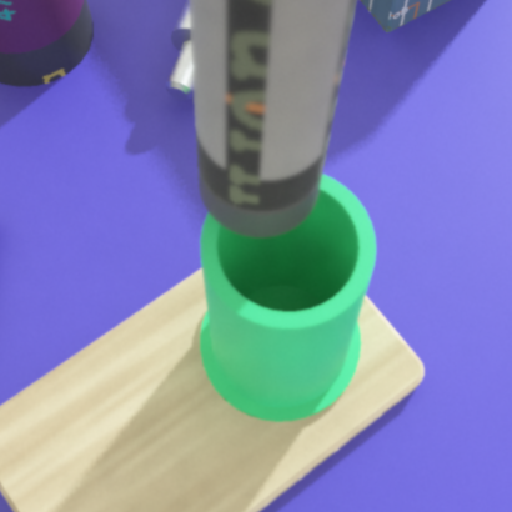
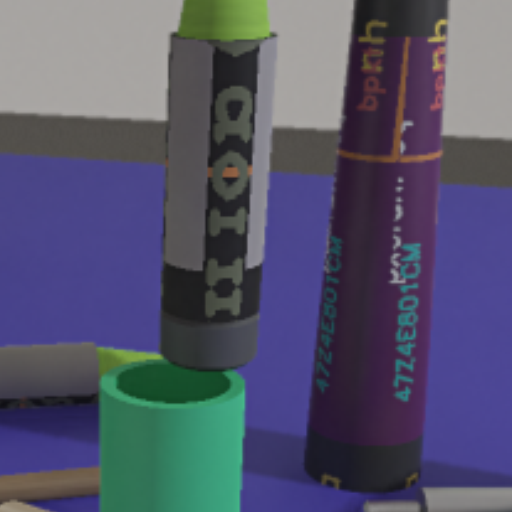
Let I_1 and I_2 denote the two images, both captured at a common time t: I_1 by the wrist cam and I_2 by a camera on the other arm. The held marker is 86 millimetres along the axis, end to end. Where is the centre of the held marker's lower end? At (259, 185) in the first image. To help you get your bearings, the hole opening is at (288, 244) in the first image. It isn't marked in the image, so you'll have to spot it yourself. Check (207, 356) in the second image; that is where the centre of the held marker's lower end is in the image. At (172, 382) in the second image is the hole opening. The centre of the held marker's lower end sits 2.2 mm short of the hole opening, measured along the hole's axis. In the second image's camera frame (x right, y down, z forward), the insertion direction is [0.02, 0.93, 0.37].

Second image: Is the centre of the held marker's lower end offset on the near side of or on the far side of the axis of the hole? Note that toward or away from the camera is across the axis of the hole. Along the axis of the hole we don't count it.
Far side

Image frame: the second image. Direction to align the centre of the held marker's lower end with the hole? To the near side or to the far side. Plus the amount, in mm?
Near side, 6.4 mm

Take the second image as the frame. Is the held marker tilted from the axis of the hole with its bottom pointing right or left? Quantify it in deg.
Left, 0.8°

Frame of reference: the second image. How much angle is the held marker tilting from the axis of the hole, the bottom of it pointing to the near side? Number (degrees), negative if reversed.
-1.4

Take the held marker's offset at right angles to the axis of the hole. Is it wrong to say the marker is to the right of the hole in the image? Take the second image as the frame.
No
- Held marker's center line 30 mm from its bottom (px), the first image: (268, 52)
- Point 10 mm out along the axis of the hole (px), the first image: (290, 211)
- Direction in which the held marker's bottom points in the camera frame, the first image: [-0.08, 0.42, 0.91]
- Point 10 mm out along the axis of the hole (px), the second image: (173, 322)
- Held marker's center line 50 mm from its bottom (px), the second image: (223, 36)
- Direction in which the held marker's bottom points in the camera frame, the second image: [0.01, 0.92, 0.39]
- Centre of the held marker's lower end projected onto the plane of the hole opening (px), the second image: (206, 369)
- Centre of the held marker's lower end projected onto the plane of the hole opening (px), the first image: (259, 192)
